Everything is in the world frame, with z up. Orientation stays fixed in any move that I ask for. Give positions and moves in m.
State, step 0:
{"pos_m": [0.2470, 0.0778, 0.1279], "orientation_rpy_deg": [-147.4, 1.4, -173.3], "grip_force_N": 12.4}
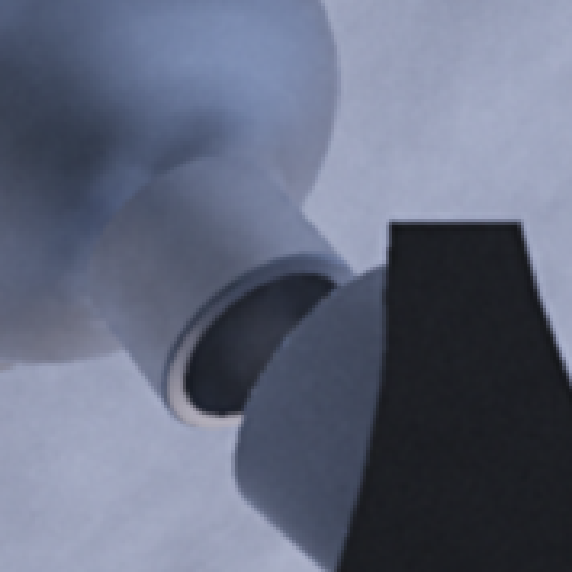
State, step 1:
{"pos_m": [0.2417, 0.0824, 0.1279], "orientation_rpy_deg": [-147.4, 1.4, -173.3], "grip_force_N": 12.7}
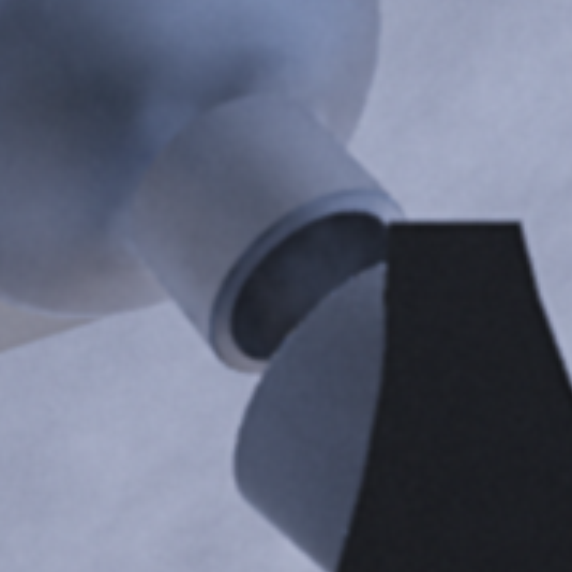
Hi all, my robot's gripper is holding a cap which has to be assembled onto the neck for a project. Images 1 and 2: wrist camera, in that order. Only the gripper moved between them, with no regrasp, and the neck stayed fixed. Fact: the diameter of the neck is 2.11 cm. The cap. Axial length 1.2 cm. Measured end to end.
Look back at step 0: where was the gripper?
[0.2470, 0.0778, 0.1279]

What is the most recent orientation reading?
[-147.4, 1.4, -173.3]
